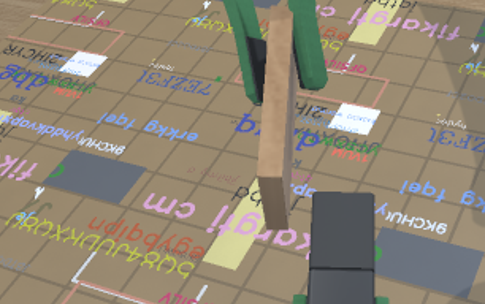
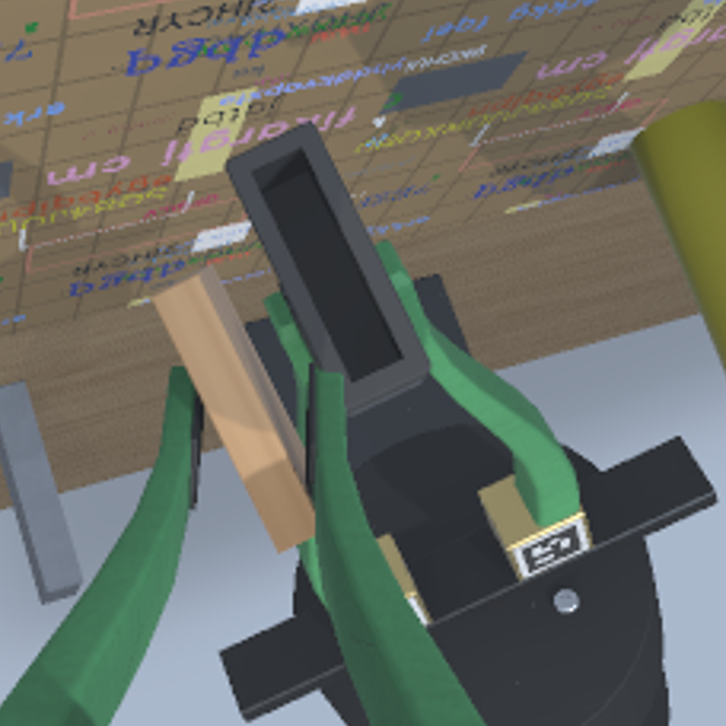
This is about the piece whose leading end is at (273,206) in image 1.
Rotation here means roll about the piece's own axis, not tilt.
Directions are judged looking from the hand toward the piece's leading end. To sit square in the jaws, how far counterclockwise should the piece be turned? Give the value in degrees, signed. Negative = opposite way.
-29
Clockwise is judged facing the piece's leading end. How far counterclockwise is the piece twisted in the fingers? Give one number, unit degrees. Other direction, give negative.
-29
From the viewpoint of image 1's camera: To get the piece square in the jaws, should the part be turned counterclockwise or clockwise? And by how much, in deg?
29° counterclockwise
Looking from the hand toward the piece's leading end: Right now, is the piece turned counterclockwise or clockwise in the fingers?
counterclockwise
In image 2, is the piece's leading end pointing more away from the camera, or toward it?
away
